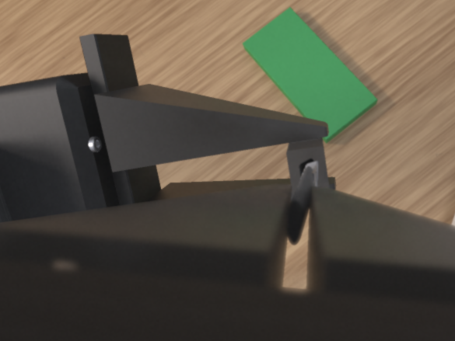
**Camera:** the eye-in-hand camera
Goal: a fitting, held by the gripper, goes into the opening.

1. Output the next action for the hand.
Swing the fitting's back end 6° right, pivoting on its tip. Turn it 10° counterclockwise, as seen from its back end. Shift the fitting 1 mm left and 1 mm away from the camera. Then guide it straight in.
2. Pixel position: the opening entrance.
[308, 174]
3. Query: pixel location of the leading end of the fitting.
[312, 173]
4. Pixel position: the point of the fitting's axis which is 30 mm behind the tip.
[298, 212]
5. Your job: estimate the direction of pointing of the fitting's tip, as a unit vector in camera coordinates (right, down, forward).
[0.20, -0.21, 0.96]
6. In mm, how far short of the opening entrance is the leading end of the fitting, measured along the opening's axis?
5 mm
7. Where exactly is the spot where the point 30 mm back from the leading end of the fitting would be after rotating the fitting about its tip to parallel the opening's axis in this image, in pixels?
[312, 212]
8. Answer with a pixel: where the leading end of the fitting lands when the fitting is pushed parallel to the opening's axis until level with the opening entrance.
[311, 169]
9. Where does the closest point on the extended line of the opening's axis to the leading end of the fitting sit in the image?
[308, 178]
